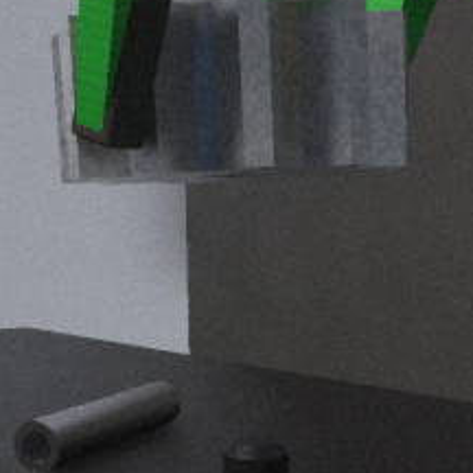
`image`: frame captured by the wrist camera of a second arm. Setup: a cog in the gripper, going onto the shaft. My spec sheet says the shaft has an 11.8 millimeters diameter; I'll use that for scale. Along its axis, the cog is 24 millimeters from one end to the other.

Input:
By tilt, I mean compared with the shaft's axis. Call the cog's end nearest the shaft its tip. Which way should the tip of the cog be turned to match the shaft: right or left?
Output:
Left

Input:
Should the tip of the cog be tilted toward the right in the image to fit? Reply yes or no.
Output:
no

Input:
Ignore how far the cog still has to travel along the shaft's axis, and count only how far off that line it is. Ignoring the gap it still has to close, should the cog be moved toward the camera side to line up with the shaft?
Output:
Yes

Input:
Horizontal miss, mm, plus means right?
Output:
-2.7 mm
